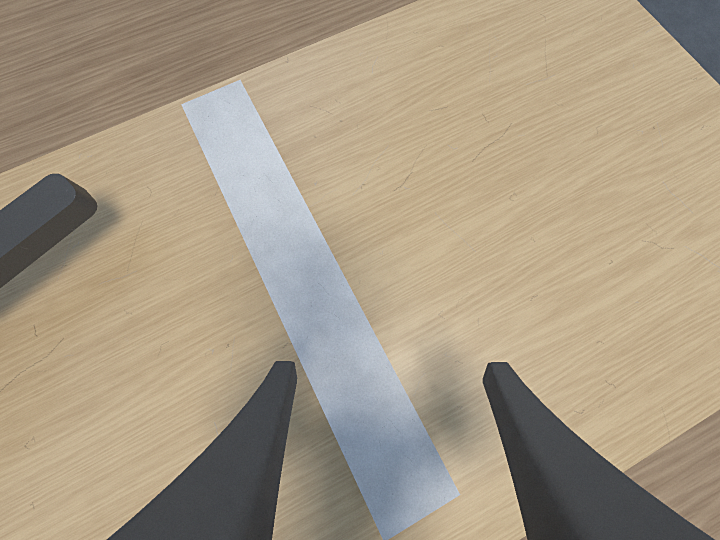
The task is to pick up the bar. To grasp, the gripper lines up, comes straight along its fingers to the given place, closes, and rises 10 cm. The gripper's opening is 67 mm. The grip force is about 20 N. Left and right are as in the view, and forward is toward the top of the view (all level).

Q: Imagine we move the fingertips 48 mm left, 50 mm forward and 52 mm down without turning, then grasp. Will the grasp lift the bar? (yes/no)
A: no

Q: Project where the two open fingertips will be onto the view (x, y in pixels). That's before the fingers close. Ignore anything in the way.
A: [230, 271] and [352, 271]
